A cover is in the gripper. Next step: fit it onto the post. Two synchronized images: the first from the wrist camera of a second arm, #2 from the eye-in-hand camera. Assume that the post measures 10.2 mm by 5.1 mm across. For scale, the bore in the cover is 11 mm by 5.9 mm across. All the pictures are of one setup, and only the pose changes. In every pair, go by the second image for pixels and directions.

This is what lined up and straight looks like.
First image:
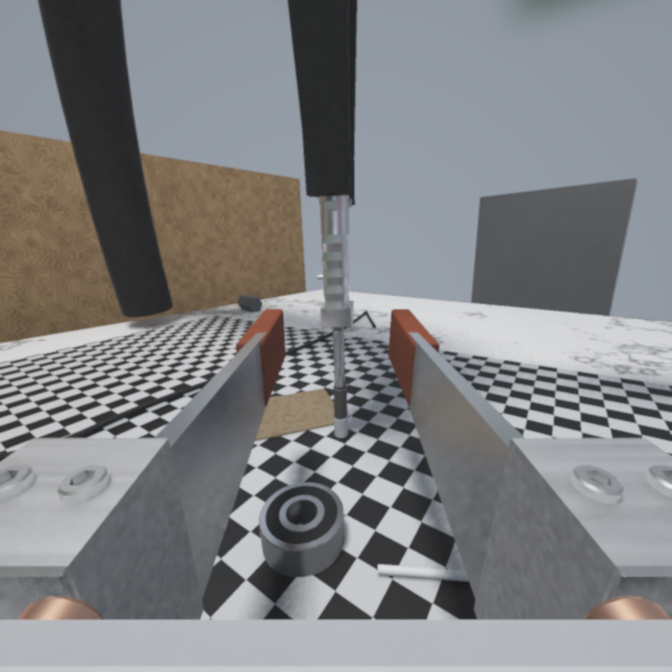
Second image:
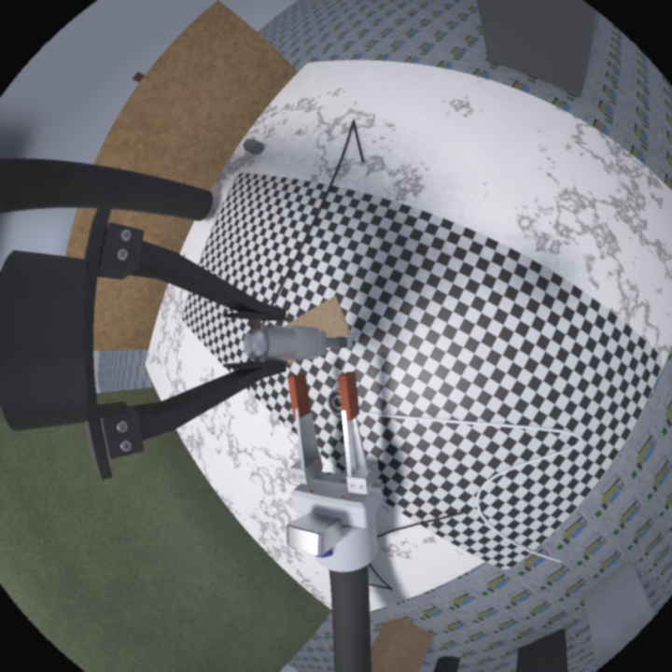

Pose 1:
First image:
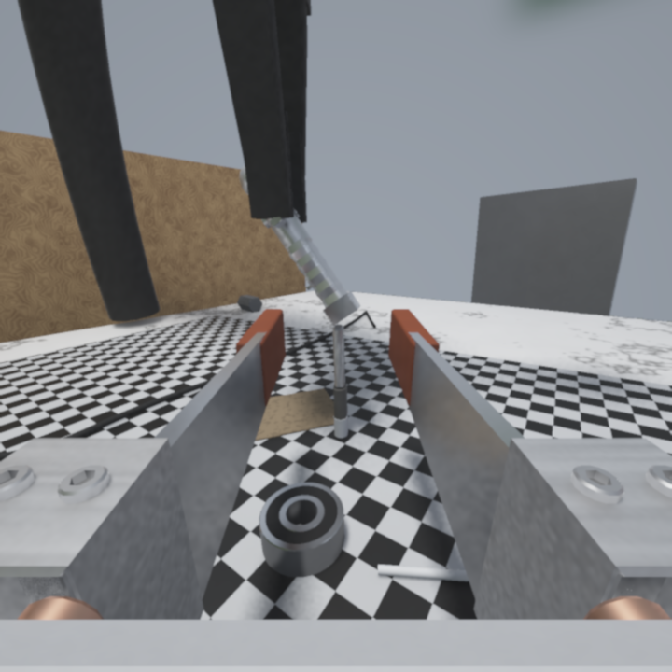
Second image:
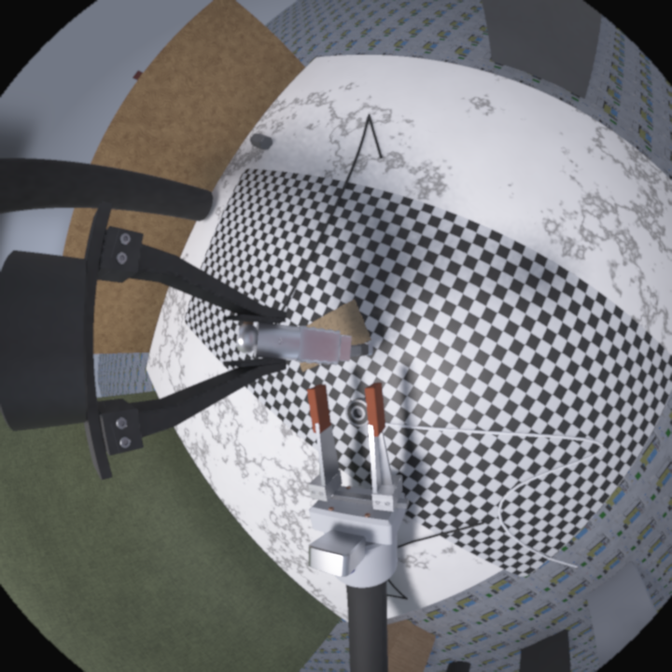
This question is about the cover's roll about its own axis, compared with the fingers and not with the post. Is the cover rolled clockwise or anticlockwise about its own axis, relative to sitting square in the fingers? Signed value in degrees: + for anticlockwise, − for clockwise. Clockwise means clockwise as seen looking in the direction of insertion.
1.8
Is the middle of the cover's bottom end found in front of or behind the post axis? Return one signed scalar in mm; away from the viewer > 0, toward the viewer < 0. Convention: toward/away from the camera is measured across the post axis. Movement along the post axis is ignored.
-4.8
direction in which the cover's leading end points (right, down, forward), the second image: [0.87, 0.10, 0.48]

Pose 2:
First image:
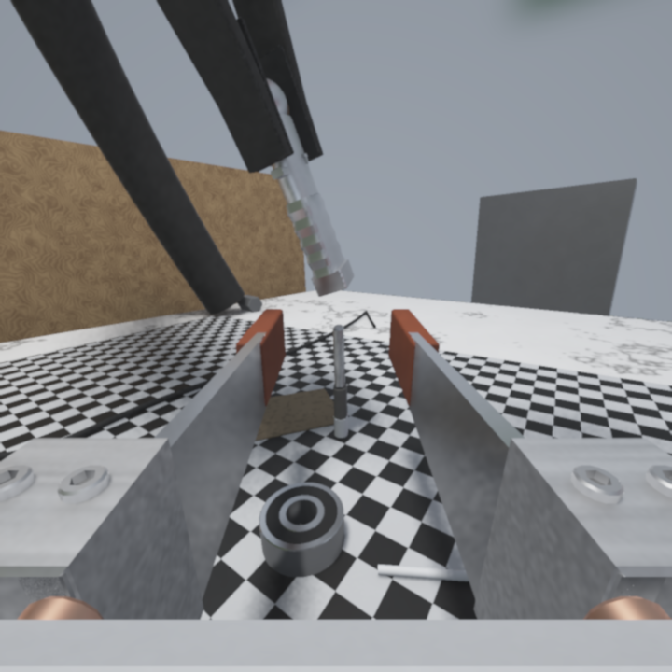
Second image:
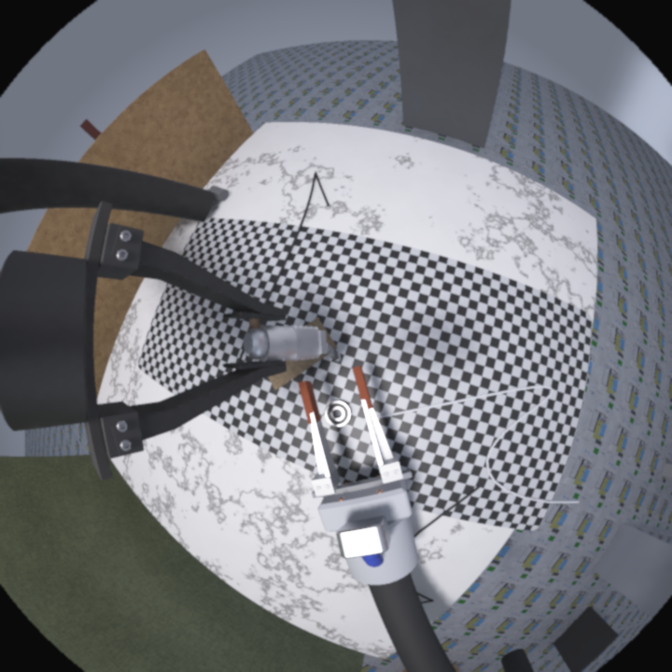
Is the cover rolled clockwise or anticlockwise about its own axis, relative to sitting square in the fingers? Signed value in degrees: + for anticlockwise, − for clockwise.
3.9
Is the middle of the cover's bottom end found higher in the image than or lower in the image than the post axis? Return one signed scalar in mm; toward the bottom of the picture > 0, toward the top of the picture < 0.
0.0
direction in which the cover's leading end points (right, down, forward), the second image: [0.46, 0.00, 0.89]

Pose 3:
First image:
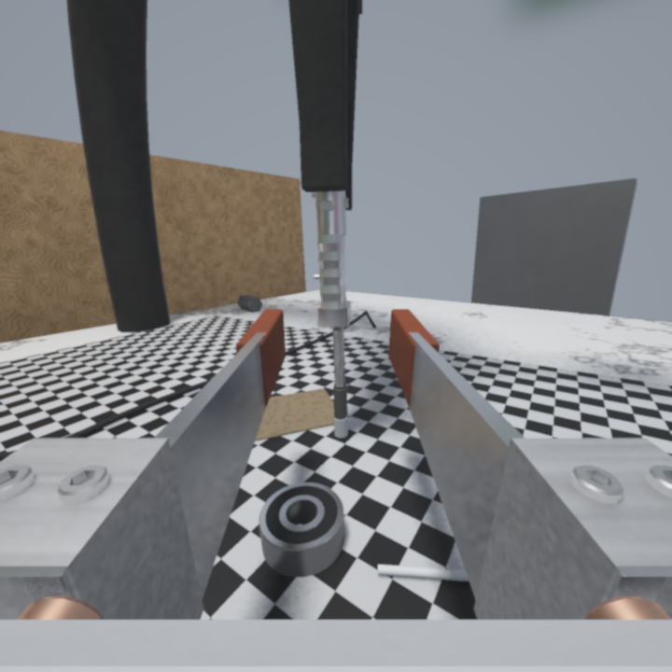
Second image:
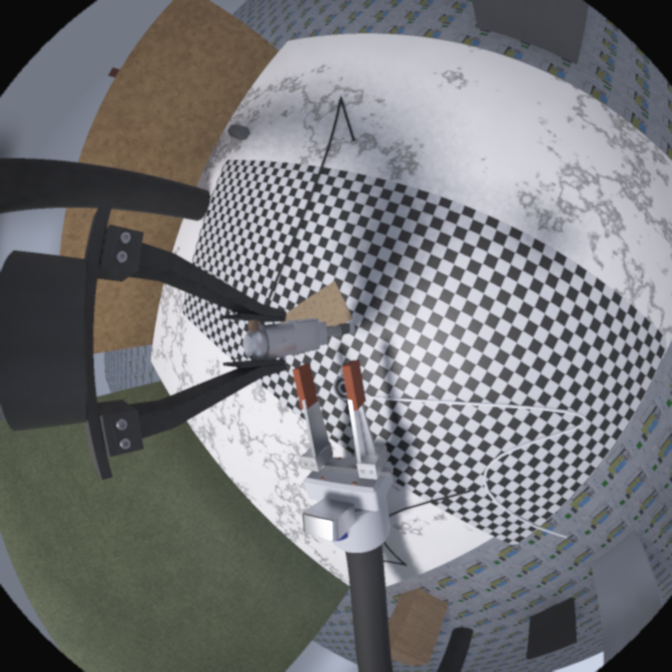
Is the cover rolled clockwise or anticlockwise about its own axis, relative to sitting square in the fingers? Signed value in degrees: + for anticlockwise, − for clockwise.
-0.1
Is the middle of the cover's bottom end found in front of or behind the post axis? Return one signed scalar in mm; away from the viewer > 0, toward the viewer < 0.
1.5
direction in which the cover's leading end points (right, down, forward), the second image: [0.47, -0.12, 0.88]

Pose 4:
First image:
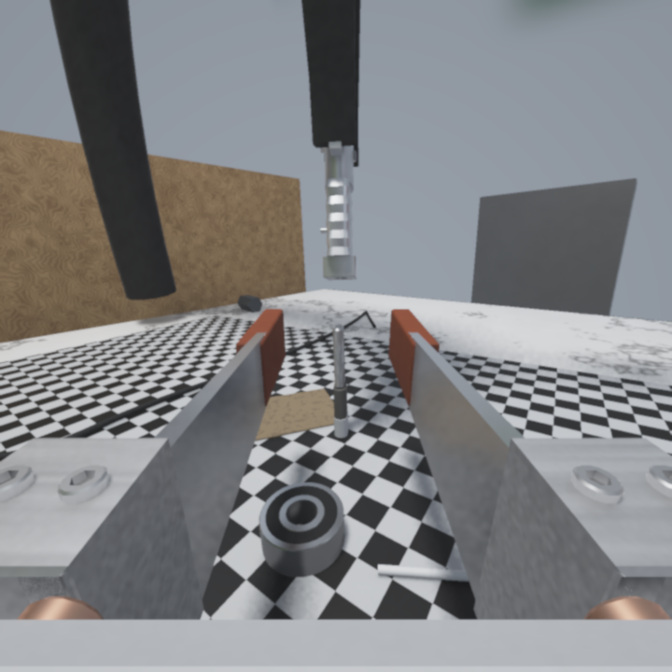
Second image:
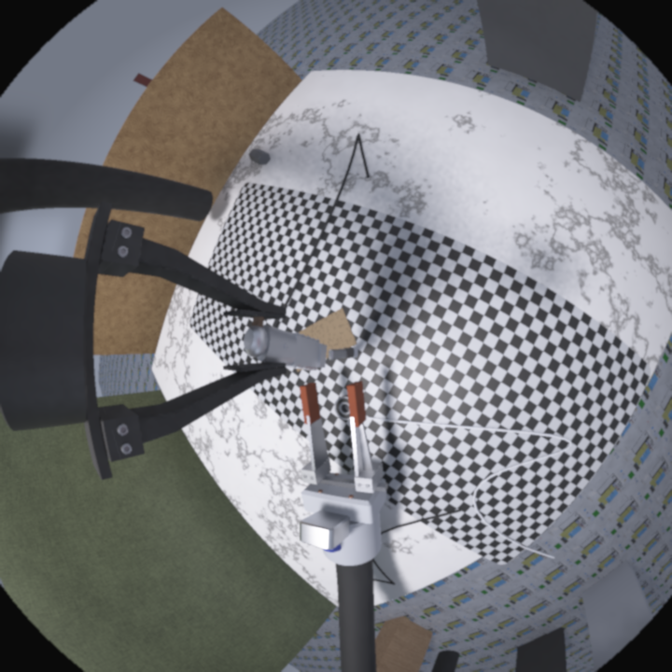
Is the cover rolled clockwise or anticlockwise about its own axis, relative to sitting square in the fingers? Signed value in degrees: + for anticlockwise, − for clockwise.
0.0
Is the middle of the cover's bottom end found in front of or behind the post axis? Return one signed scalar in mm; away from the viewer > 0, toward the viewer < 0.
-2.0
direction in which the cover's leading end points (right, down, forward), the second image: [0.45, 0.17, 0.87]
